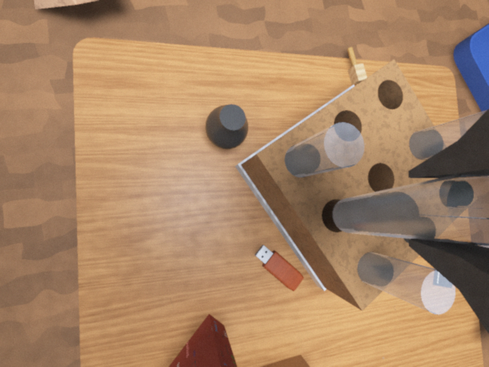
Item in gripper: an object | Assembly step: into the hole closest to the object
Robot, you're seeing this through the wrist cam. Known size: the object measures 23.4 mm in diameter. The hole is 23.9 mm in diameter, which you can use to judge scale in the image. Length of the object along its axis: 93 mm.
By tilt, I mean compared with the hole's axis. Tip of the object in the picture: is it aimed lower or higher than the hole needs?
lower

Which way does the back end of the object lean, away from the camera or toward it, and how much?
Toward the camera, 11.1 degrees.

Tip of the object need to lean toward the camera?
Yes
